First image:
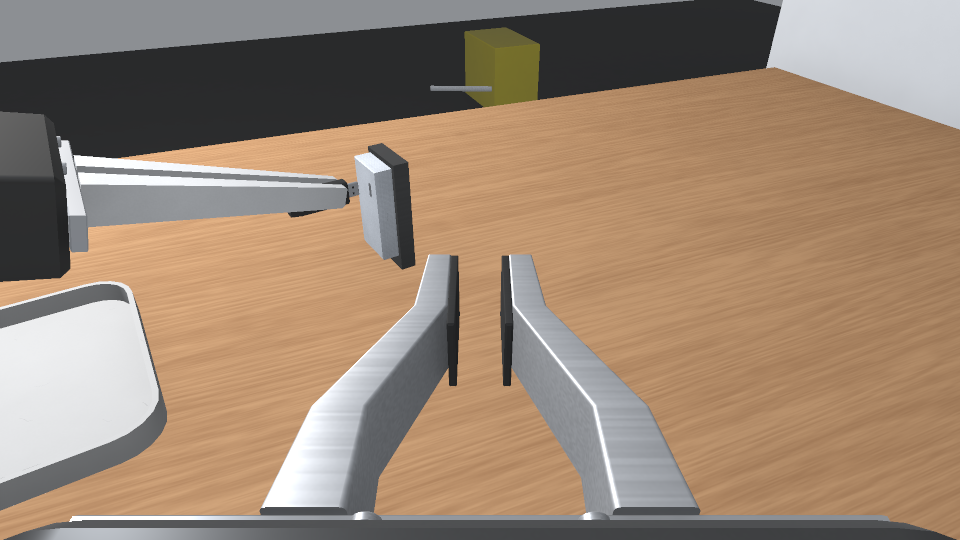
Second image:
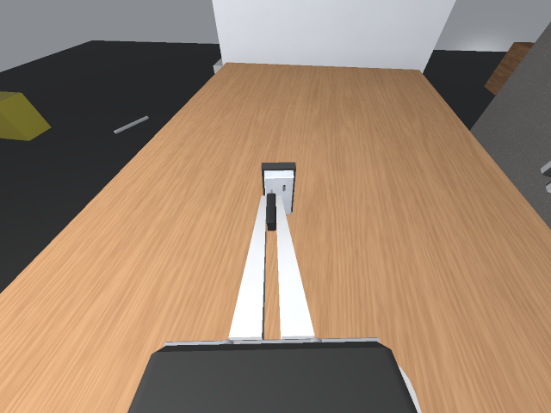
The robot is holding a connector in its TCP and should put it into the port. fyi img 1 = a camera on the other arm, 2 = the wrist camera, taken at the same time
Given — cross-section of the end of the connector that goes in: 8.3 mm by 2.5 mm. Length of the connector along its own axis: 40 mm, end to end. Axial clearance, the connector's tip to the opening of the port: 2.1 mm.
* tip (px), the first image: (357, 188)
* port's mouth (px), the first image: (370, 190)
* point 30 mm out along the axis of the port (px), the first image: (317, 204)
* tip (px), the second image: (271, 192)
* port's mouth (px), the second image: (284, 188)
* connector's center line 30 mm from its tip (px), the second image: (271, 217)
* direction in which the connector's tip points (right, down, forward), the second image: [-0.02, -0.75, 0.66]
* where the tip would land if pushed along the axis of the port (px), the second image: (271, 190)
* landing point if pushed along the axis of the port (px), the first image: (361, 187)
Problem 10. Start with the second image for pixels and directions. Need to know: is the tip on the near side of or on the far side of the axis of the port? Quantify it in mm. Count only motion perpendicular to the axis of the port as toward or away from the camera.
far side, 3 mm
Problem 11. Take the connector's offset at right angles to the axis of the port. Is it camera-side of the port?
No.
